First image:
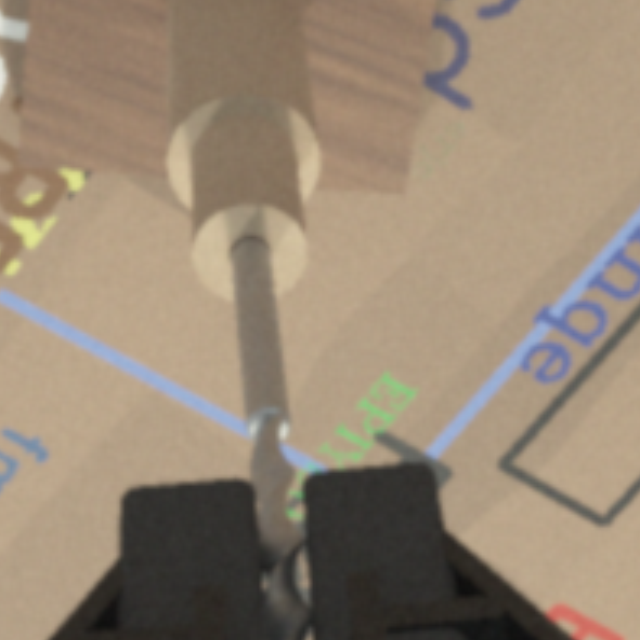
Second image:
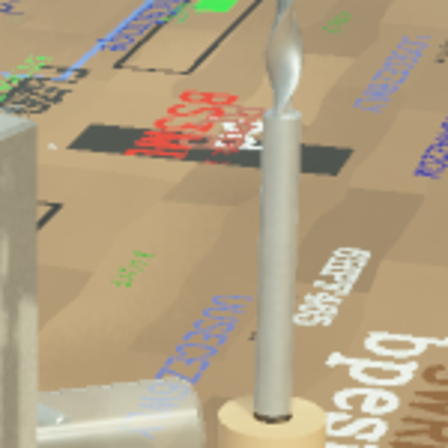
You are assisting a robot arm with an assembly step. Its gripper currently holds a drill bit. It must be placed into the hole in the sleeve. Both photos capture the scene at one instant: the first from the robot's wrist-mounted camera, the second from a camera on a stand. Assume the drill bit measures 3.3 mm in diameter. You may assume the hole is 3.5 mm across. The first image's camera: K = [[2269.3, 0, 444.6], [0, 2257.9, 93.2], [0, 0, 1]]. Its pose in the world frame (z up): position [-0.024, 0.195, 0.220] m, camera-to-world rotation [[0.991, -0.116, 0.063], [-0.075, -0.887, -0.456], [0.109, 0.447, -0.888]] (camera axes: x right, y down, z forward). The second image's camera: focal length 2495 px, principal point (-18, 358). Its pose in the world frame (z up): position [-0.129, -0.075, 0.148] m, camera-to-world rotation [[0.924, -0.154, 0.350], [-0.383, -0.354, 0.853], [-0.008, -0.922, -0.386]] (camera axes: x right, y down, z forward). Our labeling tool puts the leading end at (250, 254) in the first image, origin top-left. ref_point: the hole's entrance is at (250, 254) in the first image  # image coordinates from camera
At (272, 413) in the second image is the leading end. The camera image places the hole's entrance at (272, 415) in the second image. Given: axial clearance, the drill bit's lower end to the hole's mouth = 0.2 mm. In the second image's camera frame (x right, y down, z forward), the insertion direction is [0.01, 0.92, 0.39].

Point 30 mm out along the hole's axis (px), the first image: (264, 470)
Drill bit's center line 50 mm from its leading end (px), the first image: (289, 625)
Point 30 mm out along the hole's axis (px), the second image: (286, 84)
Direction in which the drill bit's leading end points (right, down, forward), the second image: [0.01, 0.94, 0.33]
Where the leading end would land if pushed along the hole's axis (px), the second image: (272, 415)
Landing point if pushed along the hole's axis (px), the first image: (250, 253)
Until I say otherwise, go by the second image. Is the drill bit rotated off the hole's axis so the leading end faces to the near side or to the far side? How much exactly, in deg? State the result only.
Near side, 3°
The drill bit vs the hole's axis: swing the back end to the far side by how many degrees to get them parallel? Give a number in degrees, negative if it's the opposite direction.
-3
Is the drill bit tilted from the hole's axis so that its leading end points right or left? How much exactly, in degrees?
0°
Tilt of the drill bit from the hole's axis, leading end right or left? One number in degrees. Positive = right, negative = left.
0
